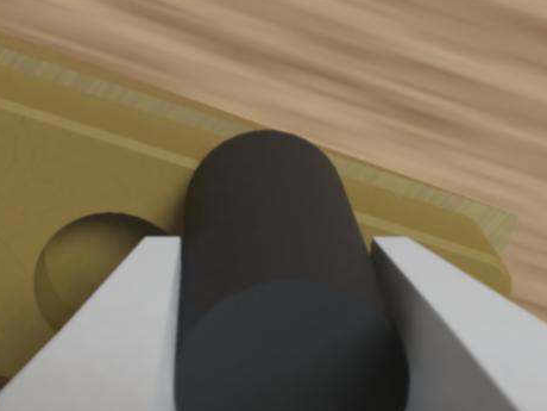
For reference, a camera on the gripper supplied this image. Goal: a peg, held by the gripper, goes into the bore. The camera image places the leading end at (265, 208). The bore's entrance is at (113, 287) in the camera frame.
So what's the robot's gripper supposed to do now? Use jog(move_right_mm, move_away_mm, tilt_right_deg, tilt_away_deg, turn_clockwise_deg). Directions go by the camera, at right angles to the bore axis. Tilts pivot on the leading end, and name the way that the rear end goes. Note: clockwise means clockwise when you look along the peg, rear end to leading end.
jog(-16.3, 10.9, 0, 0, 0)
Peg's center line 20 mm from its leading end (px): (275, 279)
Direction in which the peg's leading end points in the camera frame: [0.00, -0.42, 0.91]

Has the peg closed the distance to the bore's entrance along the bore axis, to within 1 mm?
Yes
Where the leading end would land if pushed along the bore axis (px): (265, 207)
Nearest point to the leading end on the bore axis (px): (113, 288)
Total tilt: 1°
